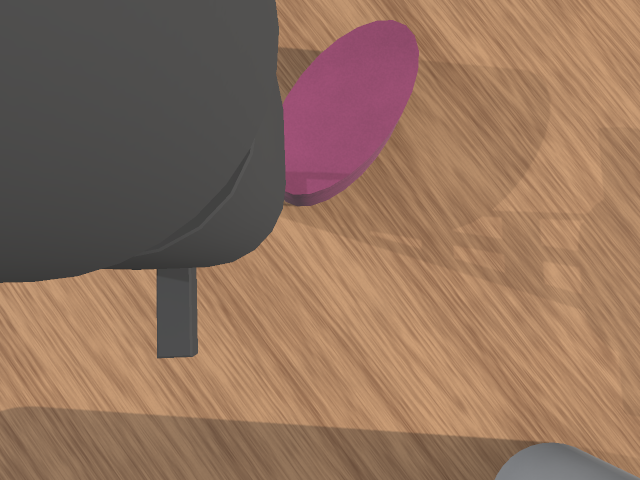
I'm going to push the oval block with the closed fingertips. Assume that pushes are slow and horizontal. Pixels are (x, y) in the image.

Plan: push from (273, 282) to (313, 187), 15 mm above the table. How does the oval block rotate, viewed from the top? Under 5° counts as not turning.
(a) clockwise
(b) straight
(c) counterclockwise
b
